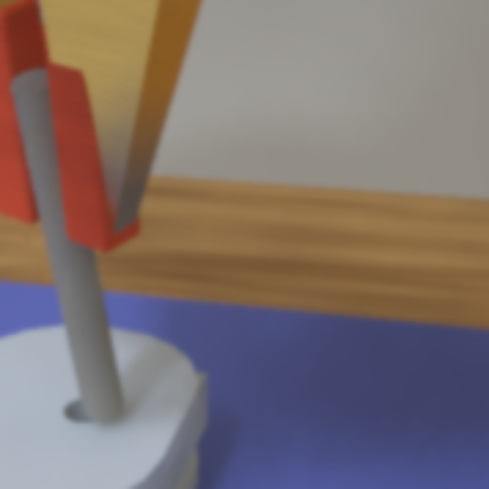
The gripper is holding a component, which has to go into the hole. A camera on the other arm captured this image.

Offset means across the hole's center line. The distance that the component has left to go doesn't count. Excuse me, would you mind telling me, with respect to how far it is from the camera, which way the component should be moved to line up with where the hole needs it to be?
Farther from the camera

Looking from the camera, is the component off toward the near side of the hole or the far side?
Near side

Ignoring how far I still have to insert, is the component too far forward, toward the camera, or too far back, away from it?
It's too far forward.

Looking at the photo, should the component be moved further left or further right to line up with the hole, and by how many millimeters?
Further left, 3 mm

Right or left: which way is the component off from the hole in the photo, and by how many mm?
Right, 3 mm

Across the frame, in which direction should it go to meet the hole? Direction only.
left

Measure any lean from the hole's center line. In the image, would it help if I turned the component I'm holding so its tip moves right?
No

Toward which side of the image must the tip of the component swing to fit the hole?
Left

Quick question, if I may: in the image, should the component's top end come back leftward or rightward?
It should come back 7° rightward.

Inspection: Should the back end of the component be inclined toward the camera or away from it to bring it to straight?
The back end should be inclined 6° away from the camera.

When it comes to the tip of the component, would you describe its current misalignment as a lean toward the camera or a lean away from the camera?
Away
